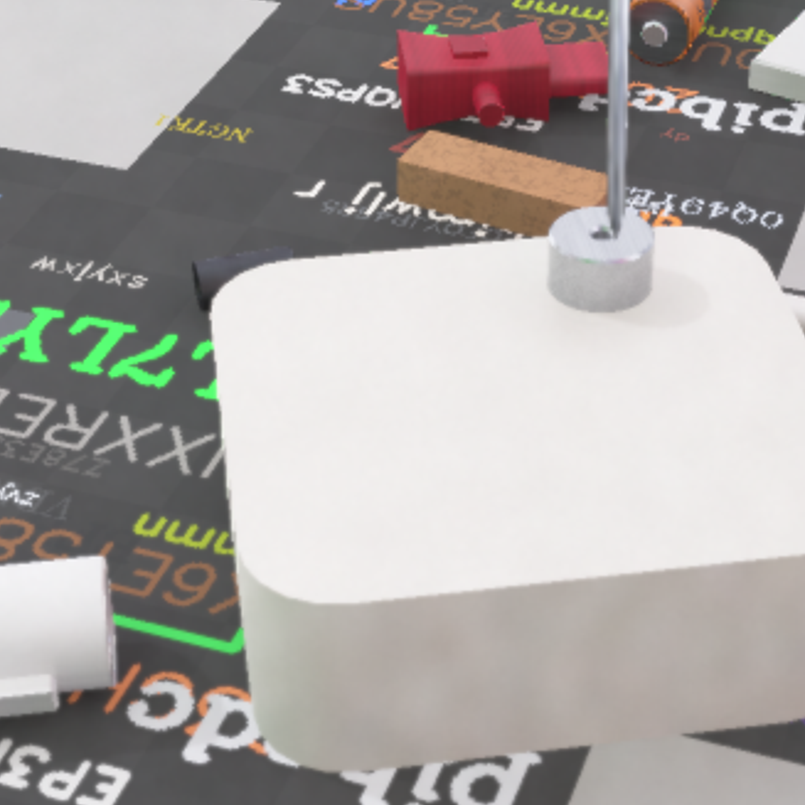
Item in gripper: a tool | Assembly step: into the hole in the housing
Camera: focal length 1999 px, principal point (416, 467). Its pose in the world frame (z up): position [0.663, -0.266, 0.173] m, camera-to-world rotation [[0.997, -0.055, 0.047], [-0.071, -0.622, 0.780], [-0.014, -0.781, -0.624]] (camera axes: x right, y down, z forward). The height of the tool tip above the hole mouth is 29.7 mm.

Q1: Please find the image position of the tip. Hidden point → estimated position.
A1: (615, 239)

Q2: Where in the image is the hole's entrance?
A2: (601, 232)

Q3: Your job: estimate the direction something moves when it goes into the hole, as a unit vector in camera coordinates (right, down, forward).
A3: [0.01, 0.78, 0.62]

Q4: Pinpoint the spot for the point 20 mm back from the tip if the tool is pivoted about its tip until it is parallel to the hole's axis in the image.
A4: (625, 72)

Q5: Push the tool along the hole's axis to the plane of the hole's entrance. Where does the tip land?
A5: (603, 454)

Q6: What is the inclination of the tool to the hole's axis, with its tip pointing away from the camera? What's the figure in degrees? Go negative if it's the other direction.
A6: -19.5

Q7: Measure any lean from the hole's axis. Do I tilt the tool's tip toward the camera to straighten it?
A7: No.

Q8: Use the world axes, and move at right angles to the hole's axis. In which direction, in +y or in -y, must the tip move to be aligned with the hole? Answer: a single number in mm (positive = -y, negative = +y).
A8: -48.6

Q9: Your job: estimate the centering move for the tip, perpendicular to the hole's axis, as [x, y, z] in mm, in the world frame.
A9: [6.8, 48.6, 0.0]

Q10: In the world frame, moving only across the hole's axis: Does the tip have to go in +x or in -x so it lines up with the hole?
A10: +x

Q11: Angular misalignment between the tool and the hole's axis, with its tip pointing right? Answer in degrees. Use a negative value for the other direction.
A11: +2.3

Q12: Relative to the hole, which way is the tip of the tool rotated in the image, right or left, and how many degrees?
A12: Right, 2.3 degrees

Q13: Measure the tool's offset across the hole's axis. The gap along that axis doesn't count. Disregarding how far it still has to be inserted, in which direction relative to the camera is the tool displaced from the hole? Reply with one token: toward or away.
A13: toward

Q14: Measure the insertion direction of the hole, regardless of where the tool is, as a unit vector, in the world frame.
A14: [0.00, 0.00, -1.00]

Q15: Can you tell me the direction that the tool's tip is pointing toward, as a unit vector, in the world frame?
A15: [-0.02, -0.34, -0.94]

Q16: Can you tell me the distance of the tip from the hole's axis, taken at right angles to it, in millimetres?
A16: 49.1 mm
